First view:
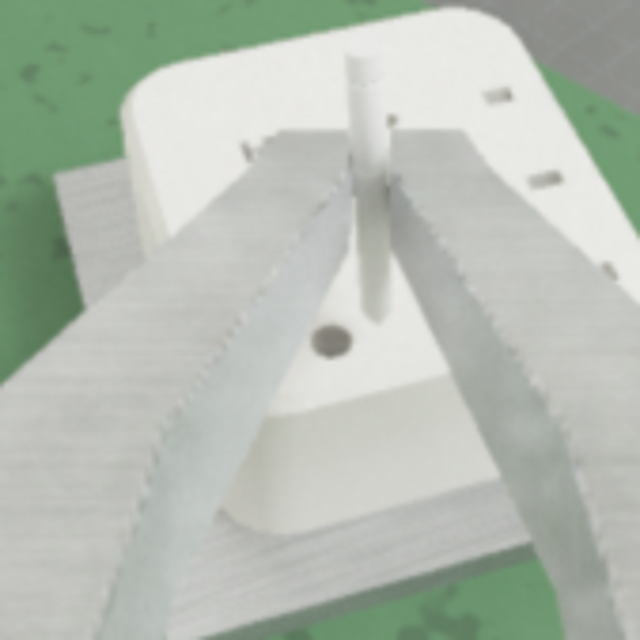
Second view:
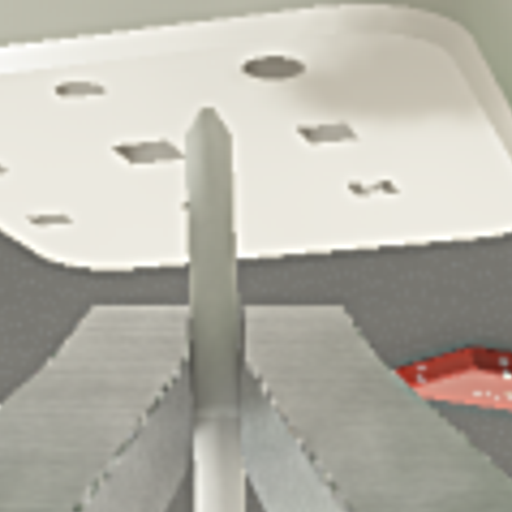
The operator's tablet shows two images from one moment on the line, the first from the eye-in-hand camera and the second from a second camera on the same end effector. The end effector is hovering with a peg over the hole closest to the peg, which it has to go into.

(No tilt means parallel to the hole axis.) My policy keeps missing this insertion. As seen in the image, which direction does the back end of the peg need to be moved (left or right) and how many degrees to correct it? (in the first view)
Right, 2 degrees
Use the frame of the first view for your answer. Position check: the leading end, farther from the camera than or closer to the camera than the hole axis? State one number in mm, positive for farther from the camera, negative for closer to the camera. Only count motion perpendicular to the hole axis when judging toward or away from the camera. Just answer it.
+0.1
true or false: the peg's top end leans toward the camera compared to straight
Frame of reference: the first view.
false
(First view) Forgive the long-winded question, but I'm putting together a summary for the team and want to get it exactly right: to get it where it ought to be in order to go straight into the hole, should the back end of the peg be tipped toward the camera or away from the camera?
Toward
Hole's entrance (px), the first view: [331, 341]
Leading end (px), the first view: [377, 321]
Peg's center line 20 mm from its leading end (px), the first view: [371, 205]
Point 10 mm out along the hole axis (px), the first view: [329, 289]
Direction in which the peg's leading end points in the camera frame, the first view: [0.03, 0.72, 0.69]
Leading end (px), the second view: [207, 108]
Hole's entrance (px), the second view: [273, 68]
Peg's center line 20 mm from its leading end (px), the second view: [215, 335]
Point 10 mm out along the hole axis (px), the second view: [274, 178]
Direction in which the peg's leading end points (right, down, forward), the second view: [-0.03, -0.98, 0.18]
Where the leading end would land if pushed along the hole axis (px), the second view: [207, 69]
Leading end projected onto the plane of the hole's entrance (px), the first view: [377, 340]
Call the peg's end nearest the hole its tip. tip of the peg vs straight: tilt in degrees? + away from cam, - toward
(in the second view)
-2°
